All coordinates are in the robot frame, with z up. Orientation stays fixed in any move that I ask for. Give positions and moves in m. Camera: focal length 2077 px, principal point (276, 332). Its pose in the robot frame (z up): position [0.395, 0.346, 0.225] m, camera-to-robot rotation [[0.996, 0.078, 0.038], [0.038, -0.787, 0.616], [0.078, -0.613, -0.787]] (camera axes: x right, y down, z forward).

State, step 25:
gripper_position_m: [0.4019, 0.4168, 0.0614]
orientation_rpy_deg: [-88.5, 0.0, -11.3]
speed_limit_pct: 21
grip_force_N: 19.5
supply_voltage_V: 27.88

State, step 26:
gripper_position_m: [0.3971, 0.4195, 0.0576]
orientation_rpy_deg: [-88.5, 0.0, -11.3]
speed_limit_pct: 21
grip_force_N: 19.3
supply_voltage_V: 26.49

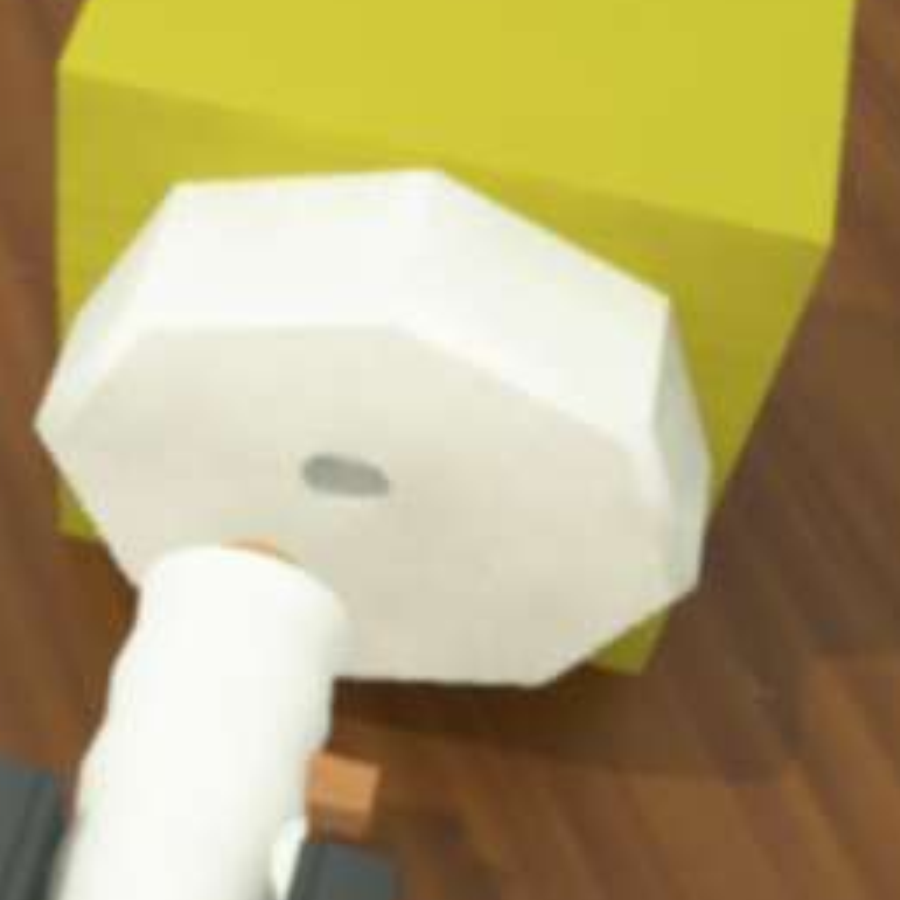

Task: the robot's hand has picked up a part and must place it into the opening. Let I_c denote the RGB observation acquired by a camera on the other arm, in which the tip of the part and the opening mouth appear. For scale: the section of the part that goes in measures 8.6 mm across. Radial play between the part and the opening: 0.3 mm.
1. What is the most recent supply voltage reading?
26.49 V

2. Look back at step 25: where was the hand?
[0.4019, 0.4168, 0.0614]
